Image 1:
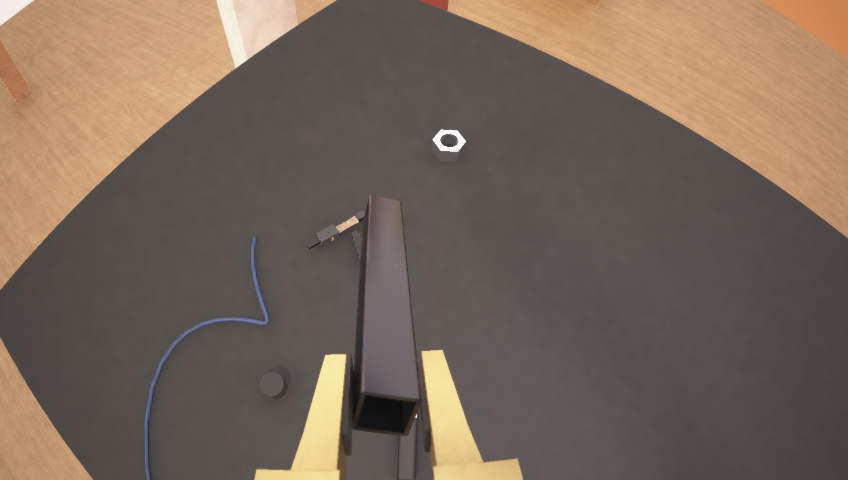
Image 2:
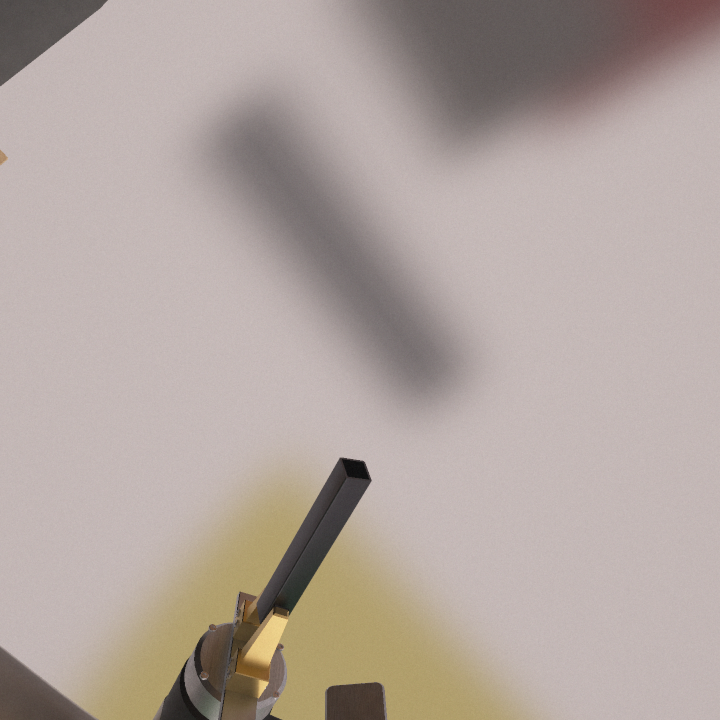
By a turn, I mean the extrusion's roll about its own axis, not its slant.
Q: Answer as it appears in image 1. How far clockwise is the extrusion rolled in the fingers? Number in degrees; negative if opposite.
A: +15.5

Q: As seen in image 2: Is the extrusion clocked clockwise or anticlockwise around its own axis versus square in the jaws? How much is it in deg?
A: 15.5° anticlockwise

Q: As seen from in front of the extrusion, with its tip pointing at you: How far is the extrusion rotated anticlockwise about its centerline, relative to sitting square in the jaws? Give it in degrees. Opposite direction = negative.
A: +15.5
